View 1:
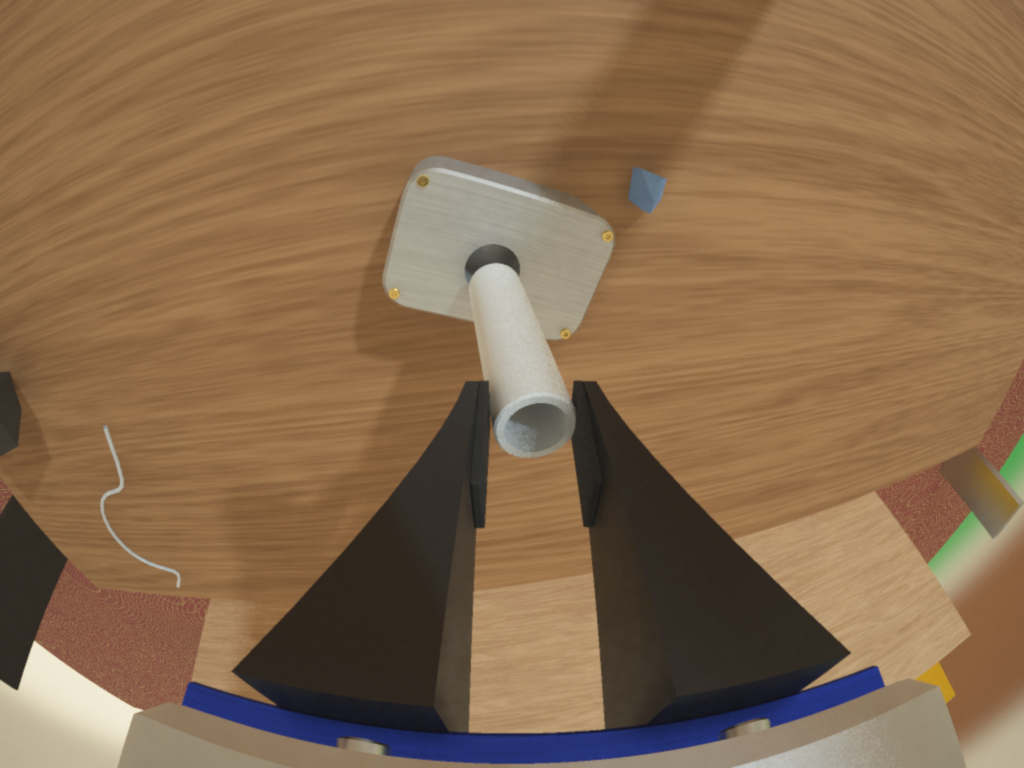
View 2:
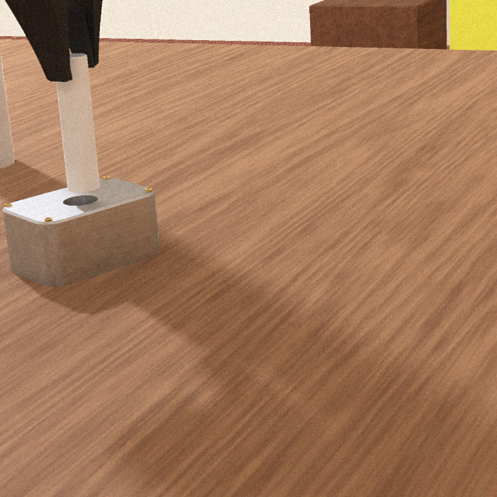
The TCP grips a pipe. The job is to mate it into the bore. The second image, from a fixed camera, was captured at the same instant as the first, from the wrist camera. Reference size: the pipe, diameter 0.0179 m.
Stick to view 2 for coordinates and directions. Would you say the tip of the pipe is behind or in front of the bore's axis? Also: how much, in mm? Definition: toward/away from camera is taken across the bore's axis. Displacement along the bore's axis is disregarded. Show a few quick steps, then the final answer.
View 2: tip at (83, 187), bore at (80, 200)
View 1: tip at (494, 287), bore at (492, 270)
Let g be the gap along the axis, d the offset away from view 2's camera, and s the offset to the right in view 2
s ≈ 2.7 mm
In view 2 it looks 6.8 mm out along the axis: 0.96 g + 0.28 d = 6.8
In view 1 it looks -0.8 mm across the axis (right is positive): 0.9 d + 0.44 s = -0.8
Solving: g = 7.7 mm, d = -2.2 mm
Answer: in front, 2.2 mm
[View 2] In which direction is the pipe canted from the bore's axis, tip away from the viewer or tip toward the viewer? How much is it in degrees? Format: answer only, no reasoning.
toward, 1°
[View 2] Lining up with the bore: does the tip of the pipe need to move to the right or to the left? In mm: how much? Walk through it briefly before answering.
Tip at (83, 187), bore at (80, 200)
Gap along the axis ≈ 7.7 mm
Pushed straight in, it lands at (85, 201)
Its miss has a component of 4.9 px to the right
Scale that way ≈ 1.8 px/mm
Offset = 4.9 / 1.8 = 2.7 mm
Answer: left, 2.7 mm
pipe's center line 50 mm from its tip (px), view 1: (518, 366)
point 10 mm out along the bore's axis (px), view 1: (495, 281)
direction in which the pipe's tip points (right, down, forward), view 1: [-0.15, -0.57, 0.81]
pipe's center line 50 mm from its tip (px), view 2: (74, 99)
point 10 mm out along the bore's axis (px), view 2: (78, 183)
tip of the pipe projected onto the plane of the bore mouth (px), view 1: (492, 279)
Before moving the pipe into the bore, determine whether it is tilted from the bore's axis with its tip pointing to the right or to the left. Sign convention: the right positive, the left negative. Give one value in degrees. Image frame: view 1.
-1
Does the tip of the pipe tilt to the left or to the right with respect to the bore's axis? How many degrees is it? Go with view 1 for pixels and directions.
left, 1°
